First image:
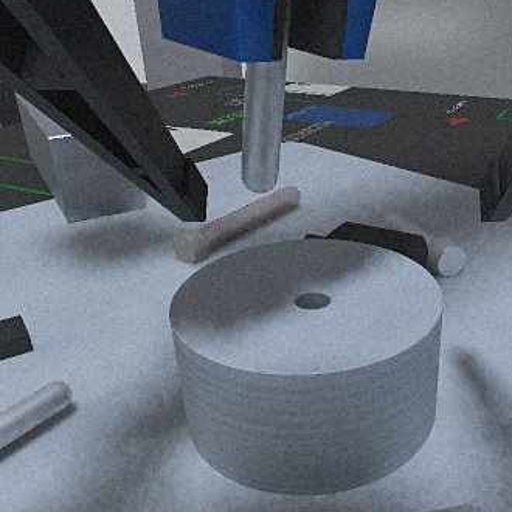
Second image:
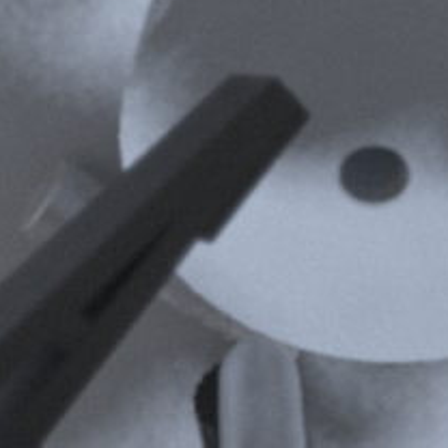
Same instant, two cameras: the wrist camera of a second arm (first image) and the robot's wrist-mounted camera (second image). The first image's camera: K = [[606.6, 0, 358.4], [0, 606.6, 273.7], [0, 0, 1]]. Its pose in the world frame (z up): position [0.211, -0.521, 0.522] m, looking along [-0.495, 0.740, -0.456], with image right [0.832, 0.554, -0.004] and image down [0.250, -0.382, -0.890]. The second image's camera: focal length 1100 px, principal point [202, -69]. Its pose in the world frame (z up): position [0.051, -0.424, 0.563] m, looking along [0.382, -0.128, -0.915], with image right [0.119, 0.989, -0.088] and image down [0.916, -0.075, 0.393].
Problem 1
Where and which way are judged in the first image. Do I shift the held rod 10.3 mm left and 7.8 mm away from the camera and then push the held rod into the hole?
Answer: Not yet. That move goes the wrong way. Swing the held rod's tail end 8 deg left, pivoting on its tip. Shift the held rod 10.3 mm right and 7.8 mm away from the camera. Then guide it straight in.
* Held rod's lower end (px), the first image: [258, 191]
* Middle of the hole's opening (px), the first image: [312, 299]
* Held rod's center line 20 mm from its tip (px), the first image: [264, 91]
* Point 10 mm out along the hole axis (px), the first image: [311, 261]
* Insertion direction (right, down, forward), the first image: [0.00, 0.89, 0.46]
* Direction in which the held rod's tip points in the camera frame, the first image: [-0.13, 0.88, 0.45]
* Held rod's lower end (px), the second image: [257, 348]
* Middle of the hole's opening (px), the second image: [374, 176]
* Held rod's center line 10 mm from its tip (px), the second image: [262, 441]
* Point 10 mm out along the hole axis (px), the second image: [379, 229]
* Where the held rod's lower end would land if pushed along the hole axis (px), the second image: [267, 163]
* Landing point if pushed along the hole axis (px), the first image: [269, 319]

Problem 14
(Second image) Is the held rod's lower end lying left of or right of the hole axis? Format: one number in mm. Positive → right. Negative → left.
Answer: -12.8

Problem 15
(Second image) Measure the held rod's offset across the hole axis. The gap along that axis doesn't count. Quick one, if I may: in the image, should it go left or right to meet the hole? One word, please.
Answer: right

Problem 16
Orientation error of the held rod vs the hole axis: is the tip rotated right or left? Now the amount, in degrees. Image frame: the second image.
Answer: Left, 5 deg

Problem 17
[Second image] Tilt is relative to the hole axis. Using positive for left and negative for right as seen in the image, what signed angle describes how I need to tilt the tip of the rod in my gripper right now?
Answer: -5°

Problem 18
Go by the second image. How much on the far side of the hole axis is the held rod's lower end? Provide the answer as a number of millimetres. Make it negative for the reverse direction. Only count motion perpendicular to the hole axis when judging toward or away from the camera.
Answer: -1.8

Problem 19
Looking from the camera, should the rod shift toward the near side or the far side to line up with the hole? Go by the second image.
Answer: Far side
